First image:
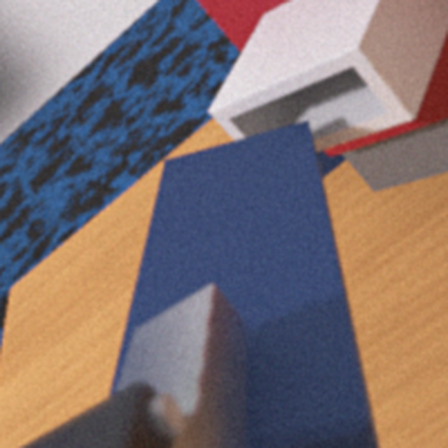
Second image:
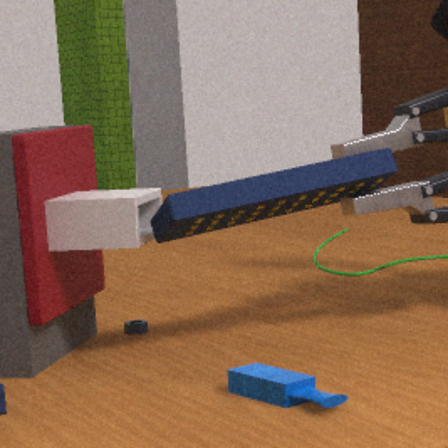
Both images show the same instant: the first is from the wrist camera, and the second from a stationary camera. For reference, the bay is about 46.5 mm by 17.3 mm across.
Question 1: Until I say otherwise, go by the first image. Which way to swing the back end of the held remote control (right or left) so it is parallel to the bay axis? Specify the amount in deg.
10 deg left
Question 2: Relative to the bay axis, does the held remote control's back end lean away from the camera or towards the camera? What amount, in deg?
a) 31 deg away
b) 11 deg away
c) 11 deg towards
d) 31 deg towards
d
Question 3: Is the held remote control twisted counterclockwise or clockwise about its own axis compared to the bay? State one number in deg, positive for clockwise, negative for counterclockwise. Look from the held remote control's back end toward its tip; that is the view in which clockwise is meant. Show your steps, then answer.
Across its tip, its midline runs from [176, 177] to [309, 141]
Matched to the bay, that would run from [187, 197] to [298, 120]
So it's rolled about 20° clockwise
Answer: 20
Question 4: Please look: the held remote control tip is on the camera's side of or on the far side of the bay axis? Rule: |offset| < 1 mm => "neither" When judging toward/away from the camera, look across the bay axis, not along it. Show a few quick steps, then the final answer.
The first image: tip at [241, 160], bay at [304, 115]
The second image: tip at [160, 220], bay at [150, 216]
Let g be the gap along the axis, d the offset away from the first image's camera, and s the offset to the right in the first image
s ≈ -10.4 mm
In the first image it looks 19.1 mm out along the axis: 0.72 g + 0.69 d + 0.02 s = 19.1
In the second image it looks 5.4 mm out along the axis: 0.97 g - 0.21 d + 0.16 s = 5.4
Solving: g = 10.9 mm, d = 16.6 mm
Answer: far side
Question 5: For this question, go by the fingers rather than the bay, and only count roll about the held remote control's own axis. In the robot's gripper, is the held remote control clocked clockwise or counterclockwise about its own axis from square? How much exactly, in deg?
19 deg clockwise
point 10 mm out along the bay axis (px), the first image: [292, 139]
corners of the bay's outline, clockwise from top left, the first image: [228, 118], [353, 65], [389, 112], [263, 157]
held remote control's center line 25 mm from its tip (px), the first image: [241, 194]
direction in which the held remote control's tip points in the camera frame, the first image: [0.10, -0.45, 0.89]
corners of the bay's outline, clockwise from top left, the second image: [137, 205], [159, 196], [161, 227], [140, 238]
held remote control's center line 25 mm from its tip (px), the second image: [204, 210]
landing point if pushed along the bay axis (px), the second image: [140, 221]
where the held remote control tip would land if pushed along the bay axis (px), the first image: [254, 135]
